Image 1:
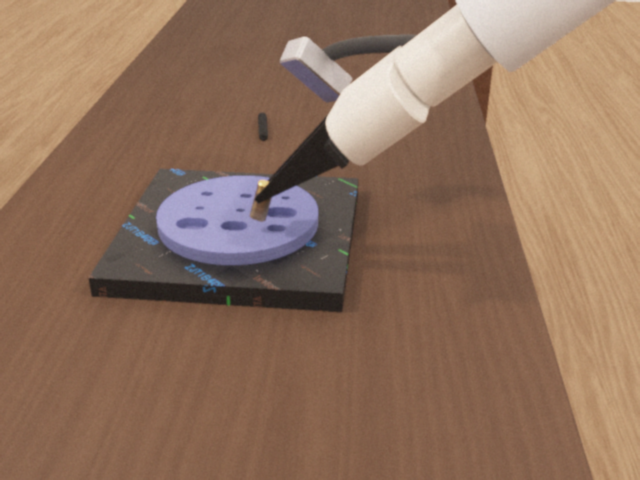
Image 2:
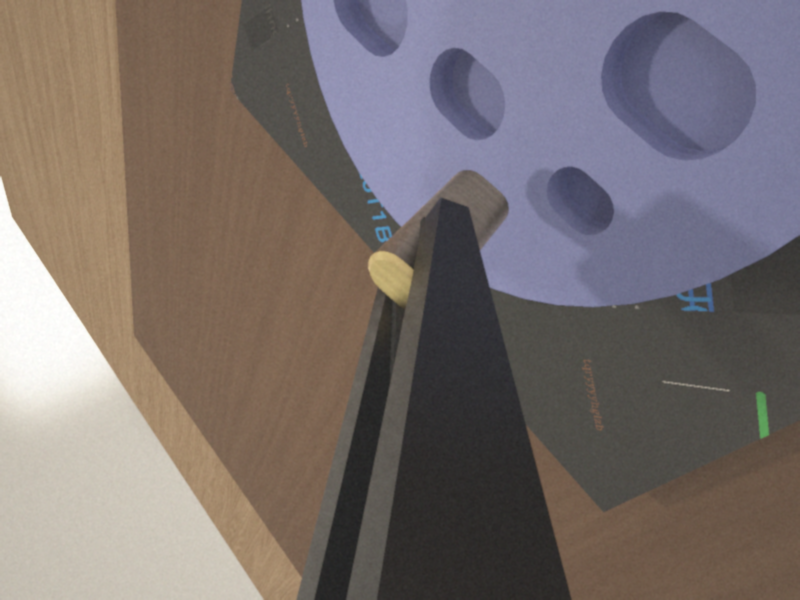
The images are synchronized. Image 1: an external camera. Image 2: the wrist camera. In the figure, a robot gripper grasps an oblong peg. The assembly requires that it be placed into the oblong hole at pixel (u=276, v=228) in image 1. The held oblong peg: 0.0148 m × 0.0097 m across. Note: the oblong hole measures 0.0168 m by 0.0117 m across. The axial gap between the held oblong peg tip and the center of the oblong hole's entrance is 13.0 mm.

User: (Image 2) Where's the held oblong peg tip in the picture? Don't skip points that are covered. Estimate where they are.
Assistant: (481, 195)
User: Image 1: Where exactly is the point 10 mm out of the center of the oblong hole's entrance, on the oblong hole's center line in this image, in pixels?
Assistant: (276, 217)
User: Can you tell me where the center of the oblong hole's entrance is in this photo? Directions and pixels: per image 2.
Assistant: (579, 201)
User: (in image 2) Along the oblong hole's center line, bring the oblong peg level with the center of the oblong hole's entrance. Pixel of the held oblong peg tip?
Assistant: (514, 181)
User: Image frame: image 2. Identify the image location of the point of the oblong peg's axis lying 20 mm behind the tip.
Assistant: (439, 242)
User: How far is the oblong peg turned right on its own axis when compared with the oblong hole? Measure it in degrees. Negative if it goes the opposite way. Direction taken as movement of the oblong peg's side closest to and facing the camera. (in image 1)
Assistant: -7
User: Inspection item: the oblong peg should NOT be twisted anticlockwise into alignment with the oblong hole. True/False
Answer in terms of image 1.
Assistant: False
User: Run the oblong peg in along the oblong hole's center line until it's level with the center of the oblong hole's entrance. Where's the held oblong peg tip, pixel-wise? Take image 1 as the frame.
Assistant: (257, 231)
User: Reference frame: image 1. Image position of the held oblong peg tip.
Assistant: (257, 218)
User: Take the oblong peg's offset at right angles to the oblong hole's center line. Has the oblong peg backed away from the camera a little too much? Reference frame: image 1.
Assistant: No
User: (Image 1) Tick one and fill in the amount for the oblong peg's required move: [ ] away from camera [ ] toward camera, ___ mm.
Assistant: Away from camera, 5 mm
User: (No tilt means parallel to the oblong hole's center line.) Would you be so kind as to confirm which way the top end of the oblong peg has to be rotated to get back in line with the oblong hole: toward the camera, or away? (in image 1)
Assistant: Away
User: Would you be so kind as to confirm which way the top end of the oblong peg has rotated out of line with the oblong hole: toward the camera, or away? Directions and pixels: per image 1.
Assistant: Toward
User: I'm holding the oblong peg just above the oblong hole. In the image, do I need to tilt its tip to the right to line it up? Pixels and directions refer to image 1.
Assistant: Yes
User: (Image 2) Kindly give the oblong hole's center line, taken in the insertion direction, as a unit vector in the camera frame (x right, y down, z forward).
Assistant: [0.69, -0.37, 0.62]
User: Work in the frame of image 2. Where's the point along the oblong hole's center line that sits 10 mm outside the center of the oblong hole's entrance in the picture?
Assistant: (555, 214)
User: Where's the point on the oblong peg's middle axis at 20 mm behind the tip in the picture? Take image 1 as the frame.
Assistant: (262, 199)
